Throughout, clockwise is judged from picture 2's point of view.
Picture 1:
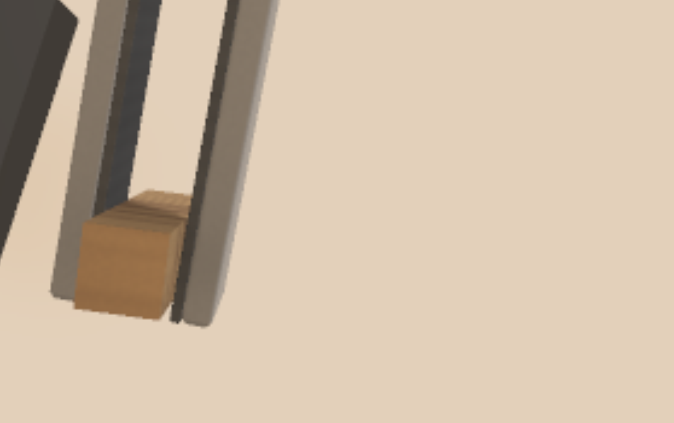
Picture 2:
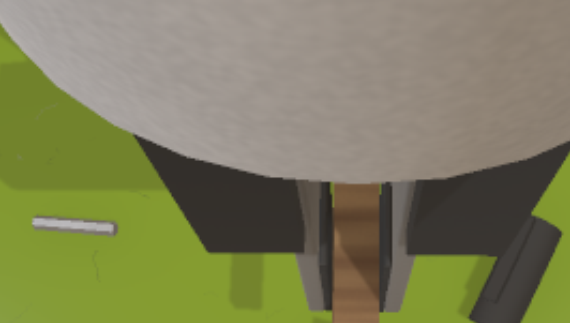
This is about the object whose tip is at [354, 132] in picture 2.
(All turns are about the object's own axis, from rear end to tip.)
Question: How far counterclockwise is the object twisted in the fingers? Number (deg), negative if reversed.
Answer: -3
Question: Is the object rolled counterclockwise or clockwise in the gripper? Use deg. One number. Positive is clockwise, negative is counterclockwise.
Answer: 3
